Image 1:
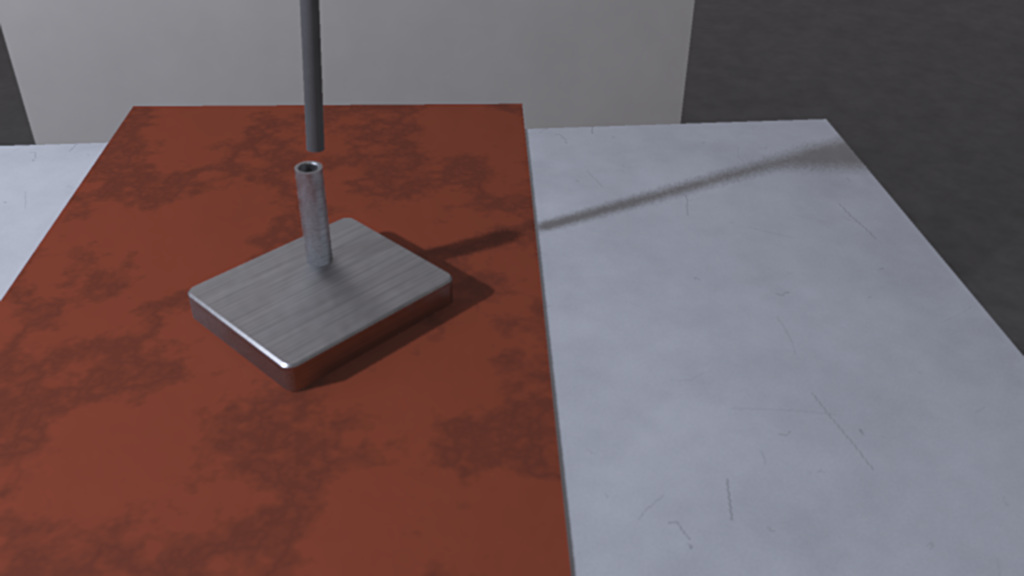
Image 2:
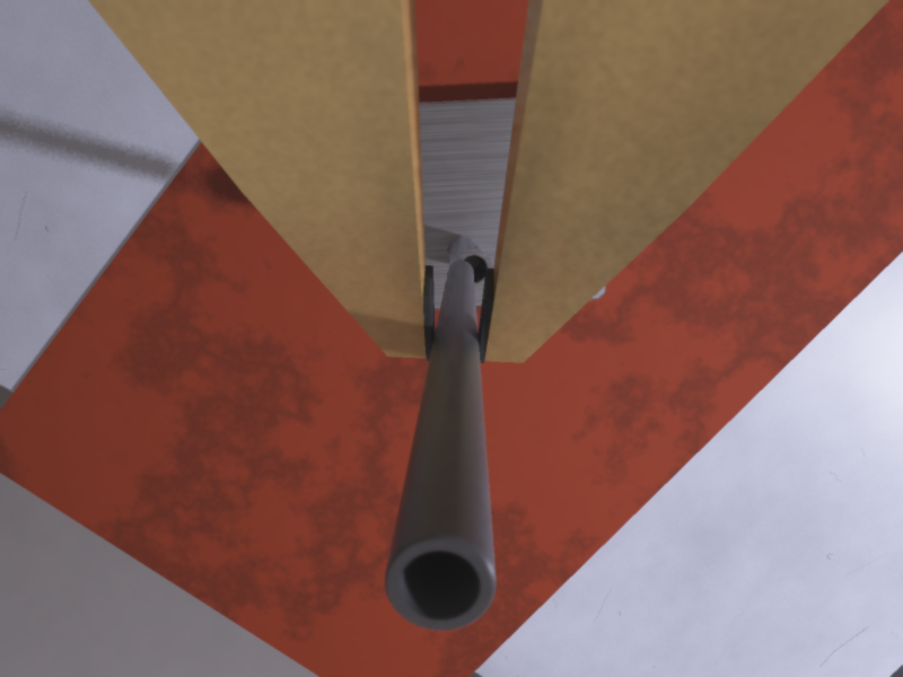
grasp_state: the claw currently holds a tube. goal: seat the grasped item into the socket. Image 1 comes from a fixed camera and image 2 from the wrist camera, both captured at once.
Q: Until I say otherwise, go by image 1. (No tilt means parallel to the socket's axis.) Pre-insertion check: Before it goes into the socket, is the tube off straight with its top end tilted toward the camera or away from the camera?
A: Its top end is tilted 2° away from the camera.
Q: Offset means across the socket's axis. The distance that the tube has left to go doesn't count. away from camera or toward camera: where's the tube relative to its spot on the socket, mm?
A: away from camera, 2 mm
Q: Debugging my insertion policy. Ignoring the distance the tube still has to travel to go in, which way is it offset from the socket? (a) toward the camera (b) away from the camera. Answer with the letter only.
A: b
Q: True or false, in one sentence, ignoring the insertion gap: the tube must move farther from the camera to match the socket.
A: False, it must not move farther from the camera.
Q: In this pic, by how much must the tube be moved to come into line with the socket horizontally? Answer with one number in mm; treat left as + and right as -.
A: +4 mm
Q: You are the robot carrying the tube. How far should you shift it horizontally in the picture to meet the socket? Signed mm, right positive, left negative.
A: -4 mm
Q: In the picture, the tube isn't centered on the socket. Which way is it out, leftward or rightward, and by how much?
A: Rightward, 4 mm
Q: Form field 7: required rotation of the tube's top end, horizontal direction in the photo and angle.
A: Left, 4°
